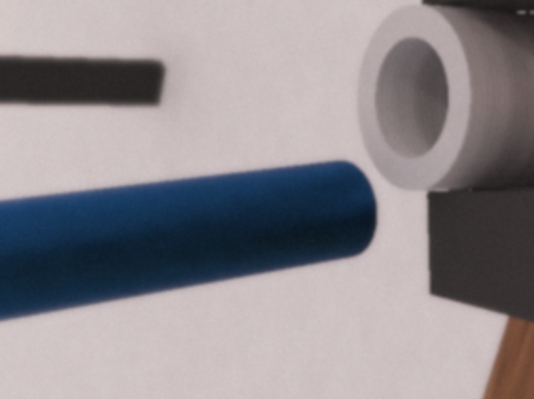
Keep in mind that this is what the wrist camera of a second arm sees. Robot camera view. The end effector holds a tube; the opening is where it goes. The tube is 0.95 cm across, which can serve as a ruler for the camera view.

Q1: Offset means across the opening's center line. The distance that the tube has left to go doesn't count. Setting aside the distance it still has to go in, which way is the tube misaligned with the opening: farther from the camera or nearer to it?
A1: Farther

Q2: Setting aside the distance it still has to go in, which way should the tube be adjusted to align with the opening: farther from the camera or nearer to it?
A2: Nearer

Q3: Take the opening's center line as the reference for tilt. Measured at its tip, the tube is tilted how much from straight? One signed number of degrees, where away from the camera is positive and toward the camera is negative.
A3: +6°

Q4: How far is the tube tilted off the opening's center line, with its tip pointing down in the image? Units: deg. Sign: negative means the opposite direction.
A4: -5

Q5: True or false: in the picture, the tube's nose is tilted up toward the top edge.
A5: True

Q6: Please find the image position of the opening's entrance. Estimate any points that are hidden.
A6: (410, 97)

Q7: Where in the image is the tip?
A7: (344, 208)

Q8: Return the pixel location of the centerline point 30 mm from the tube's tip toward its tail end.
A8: (64, 250)

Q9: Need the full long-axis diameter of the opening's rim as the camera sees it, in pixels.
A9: 122 px

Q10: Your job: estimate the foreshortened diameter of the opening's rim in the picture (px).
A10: 73 px

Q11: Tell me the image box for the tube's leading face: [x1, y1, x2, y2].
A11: [312, 159, 377, 257]

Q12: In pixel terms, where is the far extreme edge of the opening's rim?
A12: (375, 99)

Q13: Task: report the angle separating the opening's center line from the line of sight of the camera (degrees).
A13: 53°

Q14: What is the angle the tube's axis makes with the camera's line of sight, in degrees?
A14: 49°

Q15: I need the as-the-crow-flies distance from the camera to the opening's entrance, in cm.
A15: 13.6 cm

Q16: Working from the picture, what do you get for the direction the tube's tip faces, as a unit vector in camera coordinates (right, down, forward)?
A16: [0.70, -0.10, 0.71]

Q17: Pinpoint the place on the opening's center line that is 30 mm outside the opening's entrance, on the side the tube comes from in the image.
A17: (109, 90)

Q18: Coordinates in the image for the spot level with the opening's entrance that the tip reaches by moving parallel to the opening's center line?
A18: (363, 208)
